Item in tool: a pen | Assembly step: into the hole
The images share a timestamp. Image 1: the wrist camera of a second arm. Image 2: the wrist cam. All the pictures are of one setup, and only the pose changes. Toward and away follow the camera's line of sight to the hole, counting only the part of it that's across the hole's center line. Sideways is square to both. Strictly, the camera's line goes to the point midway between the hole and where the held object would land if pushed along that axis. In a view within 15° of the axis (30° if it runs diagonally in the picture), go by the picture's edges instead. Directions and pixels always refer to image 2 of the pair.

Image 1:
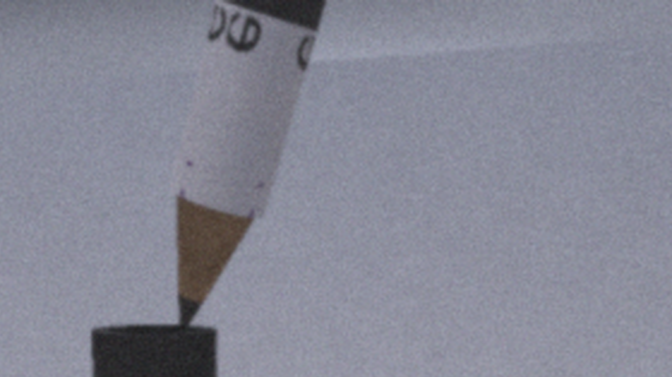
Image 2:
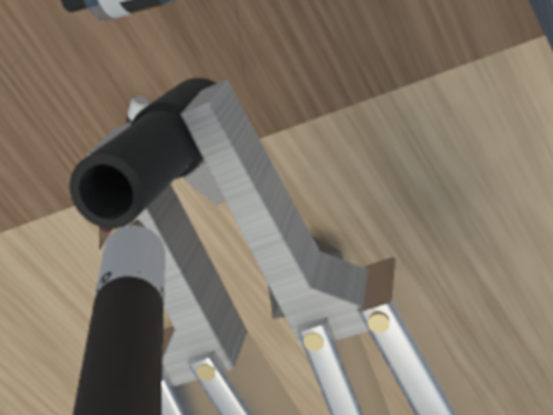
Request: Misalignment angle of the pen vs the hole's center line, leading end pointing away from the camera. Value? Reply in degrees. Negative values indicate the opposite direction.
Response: 12

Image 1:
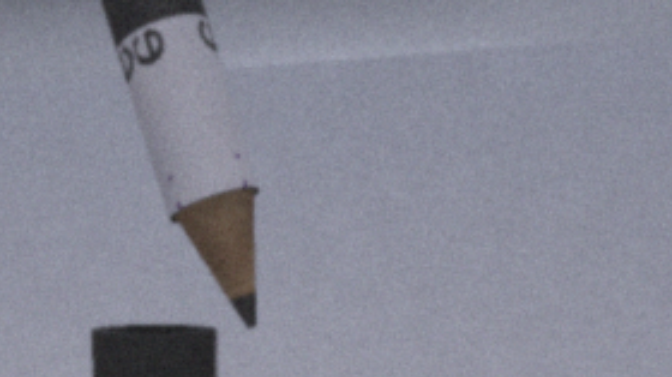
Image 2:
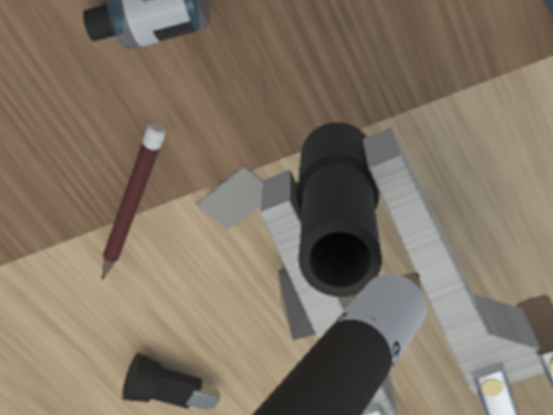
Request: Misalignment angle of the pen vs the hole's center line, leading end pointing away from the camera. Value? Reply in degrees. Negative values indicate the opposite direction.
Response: 6

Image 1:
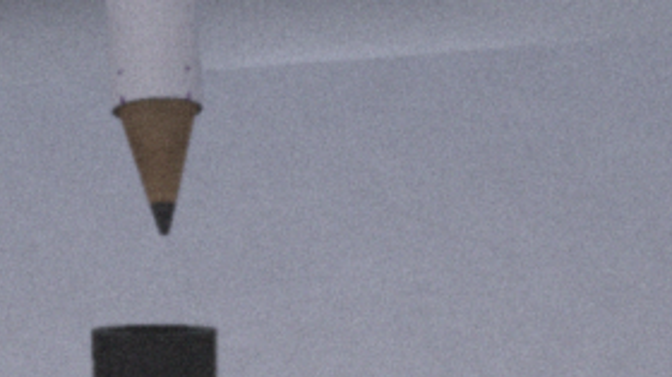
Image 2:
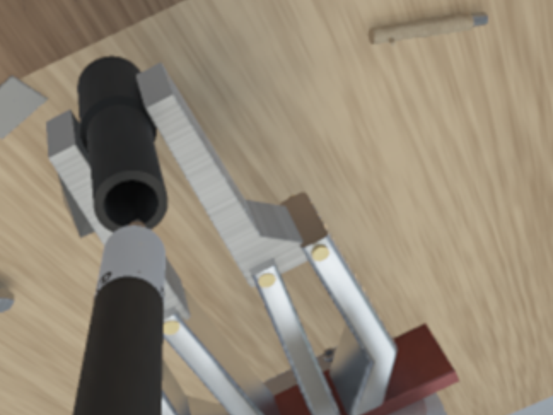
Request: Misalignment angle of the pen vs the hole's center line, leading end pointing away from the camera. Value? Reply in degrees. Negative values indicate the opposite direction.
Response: 9

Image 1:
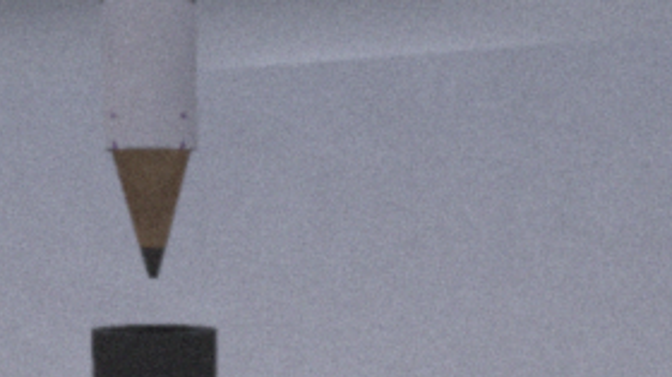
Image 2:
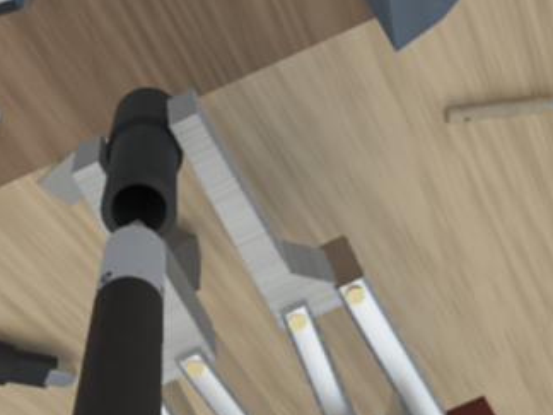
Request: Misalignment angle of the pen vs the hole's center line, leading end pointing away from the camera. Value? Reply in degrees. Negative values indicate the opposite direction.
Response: 0

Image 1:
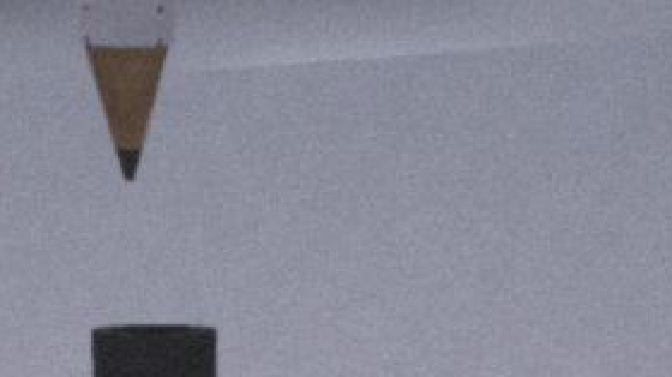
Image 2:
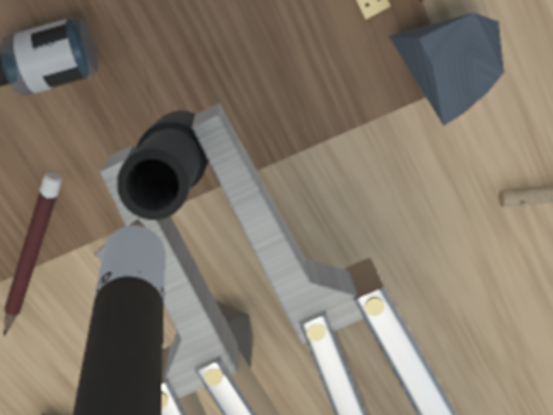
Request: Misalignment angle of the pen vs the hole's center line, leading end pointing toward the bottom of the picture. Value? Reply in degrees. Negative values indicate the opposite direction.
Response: -10
